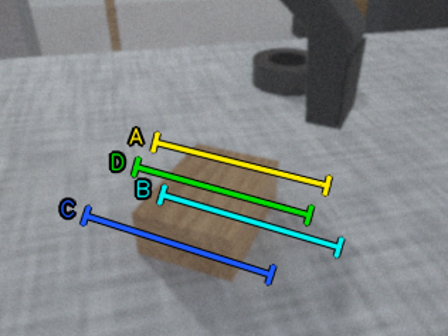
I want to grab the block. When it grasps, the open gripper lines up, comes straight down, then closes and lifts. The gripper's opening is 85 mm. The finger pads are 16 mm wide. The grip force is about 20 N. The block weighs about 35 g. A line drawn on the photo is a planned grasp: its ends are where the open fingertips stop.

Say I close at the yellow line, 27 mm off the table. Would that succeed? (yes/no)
no
